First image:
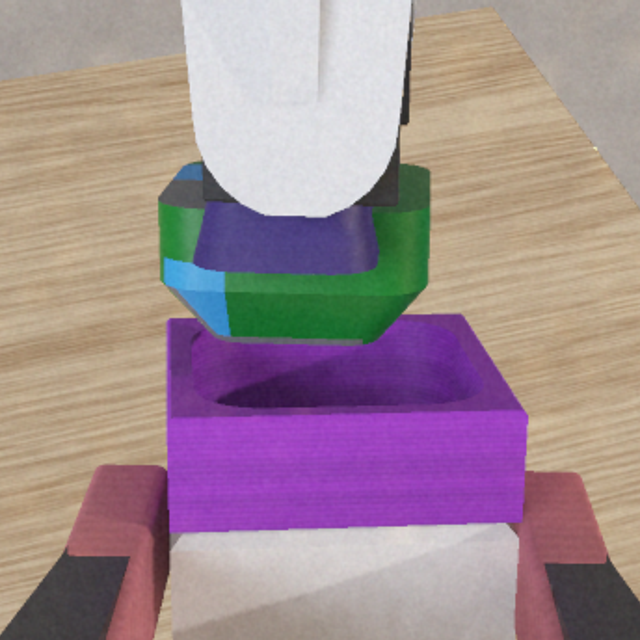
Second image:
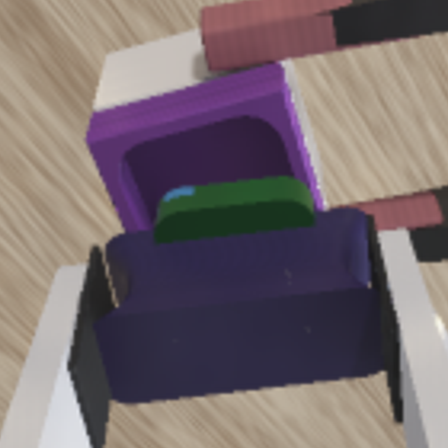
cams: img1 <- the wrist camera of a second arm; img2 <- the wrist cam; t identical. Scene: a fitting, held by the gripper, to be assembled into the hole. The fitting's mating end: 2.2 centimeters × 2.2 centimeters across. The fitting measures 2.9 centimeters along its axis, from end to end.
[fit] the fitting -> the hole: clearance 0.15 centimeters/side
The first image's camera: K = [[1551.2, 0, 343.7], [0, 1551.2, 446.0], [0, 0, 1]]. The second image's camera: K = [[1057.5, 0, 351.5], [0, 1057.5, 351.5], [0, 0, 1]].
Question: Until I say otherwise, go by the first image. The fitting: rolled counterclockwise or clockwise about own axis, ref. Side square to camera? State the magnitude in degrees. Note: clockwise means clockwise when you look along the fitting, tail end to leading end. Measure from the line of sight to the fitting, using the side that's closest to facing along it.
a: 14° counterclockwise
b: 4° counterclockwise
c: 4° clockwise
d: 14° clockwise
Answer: c
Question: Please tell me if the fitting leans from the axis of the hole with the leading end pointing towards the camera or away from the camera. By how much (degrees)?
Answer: 0°
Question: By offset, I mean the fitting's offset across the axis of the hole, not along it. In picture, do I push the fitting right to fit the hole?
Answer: Yes
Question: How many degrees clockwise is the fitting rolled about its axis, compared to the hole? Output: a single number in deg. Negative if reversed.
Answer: 9
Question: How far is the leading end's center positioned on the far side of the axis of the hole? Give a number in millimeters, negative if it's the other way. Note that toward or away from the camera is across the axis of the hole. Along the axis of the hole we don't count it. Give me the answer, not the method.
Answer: -3.3
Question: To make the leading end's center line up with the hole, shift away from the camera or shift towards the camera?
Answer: away
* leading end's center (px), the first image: (300, 320)
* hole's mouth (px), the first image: (331, 360)
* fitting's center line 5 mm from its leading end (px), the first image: (300, 264)
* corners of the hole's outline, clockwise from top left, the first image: (189, 323), (445, 319), (495, 402), (194, 409)
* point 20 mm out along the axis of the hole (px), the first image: (334, 137)
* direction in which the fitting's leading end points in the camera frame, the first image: [-0.01, 0.94, 0.35]
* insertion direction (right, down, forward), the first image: [-0.01, 0.93, 0.36]
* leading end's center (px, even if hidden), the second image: (242, 231)
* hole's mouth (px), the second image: (216, 203)
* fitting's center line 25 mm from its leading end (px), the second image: (242, 328)
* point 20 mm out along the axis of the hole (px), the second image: (214, 275)
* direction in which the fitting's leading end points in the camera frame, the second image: [-0.09, -0.60, 0.80]
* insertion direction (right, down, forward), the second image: [-0.09, -0.60, 0.80]
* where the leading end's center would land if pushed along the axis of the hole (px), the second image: (241, 215)
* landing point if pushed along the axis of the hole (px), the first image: (299, 371)
